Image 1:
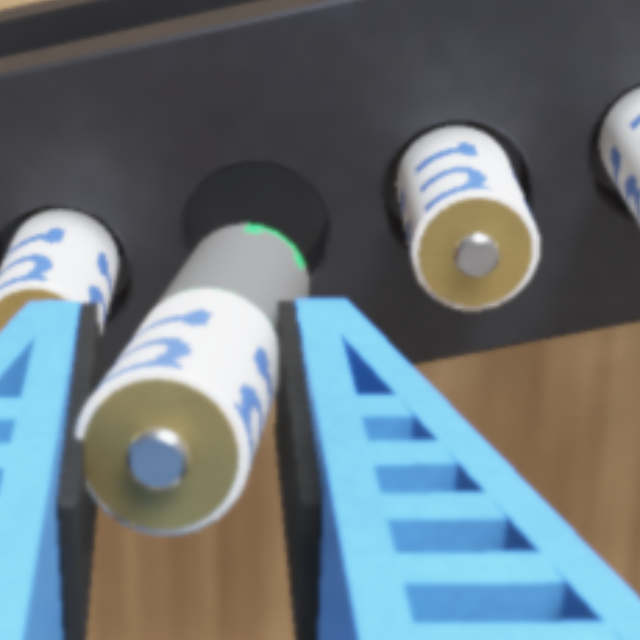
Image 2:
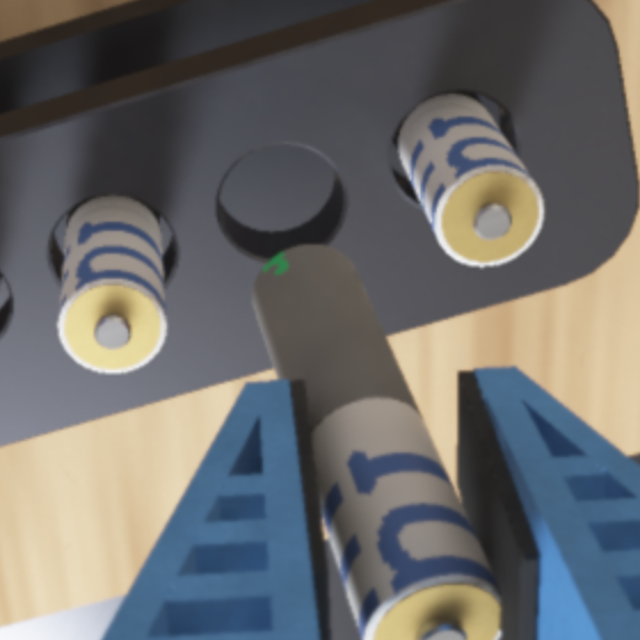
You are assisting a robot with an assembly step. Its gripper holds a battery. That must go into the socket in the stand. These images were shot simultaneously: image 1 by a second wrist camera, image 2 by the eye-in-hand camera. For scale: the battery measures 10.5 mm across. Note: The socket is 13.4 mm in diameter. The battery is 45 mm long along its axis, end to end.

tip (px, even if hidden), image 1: (246, 285)
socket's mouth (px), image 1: (255, 234)
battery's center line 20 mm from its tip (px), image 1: (214, 348)
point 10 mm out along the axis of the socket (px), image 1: (253, 271)
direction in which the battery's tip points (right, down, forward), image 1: [0.15, -0.29, 0.95]
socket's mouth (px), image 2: (282, 204)
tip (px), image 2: (304, 288)
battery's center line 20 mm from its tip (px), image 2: (355, 419)
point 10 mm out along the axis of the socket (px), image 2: (292, 245)
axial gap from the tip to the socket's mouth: 16.9 mm
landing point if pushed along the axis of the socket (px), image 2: (286, 215)
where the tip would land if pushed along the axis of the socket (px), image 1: (250, 221)
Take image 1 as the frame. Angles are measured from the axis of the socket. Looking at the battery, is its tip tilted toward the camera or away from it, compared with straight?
away
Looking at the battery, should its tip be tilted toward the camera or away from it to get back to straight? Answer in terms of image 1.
toward
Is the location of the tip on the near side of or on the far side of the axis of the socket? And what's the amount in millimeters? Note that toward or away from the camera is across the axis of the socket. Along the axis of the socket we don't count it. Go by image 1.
1.3 mm to the near side
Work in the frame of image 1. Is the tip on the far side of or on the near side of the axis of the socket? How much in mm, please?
1.3 mm to the near side
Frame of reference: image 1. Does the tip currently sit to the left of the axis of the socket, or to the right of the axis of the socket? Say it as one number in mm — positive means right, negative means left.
-0.5
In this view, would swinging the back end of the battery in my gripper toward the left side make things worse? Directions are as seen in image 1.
Yes
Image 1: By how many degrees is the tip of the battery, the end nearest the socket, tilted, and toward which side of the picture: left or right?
6° to the right
